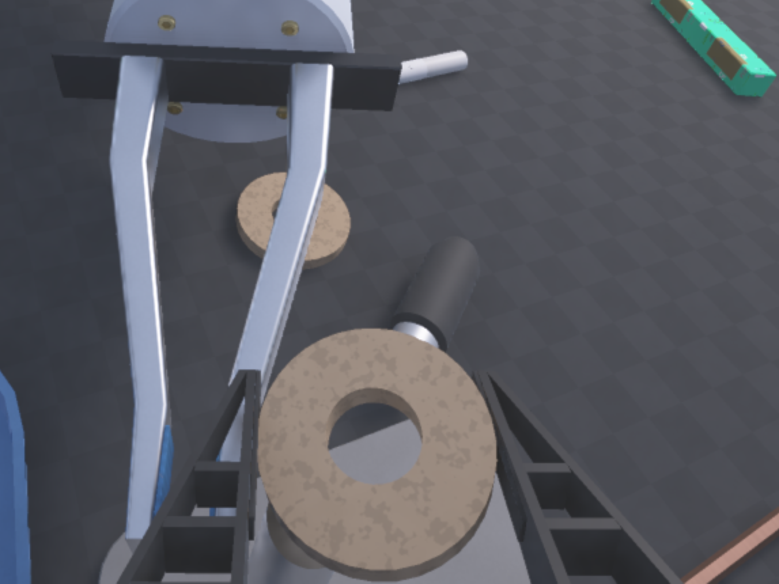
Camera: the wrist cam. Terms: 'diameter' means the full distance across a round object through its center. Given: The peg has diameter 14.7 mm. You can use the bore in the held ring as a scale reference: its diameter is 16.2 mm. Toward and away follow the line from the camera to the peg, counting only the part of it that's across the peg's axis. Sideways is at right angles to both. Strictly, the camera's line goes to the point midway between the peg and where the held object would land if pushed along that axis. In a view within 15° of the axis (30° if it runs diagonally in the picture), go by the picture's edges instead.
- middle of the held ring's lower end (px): (374, 448)
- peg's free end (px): (309, 519)
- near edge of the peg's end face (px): (289, 561)
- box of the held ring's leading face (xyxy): [260, 344, 494, 582]
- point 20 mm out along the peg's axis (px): (333, 462)
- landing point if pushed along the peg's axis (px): (363, 472)

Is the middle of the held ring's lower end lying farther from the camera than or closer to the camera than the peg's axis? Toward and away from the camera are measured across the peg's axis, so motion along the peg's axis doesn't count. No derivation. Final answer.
farther

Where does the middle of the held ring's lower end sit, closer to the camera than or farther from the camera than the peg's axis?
farther

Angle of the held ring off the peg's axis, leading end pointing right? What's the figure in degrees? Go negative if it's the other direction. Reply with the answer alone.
14.1

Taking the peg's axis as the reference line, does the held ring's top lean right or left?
left
